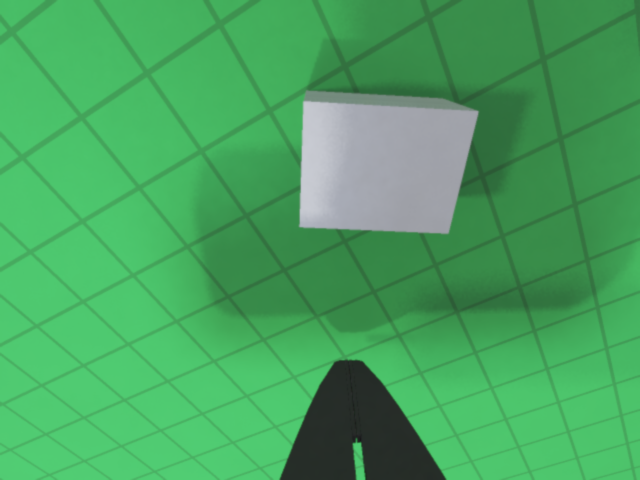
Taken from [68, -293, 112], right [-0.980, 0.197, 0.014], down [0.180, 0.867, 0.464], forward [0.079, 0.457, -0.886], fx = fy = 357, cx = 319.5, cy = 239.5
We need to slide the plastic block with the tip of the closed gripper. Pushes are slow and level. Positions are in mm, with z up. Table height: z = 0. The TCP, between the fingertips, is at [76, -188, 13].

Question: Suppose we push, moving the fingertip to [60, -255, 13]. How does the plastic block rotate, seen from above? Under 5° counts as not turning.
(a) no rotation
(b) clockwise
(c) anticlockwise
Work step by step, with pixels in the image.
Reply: The push goes from [348, 363] to [368, 191].
In the image, it goes mostly up.
The center of mass is at [374, 159].
The push's line passes through the center of mass.
Pushing up, through the center of mass, slides it with almost no turn.
Answer: a

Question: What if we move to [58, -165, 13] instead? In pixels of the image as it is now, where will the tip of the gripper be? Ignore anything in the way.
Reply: [402, 396]
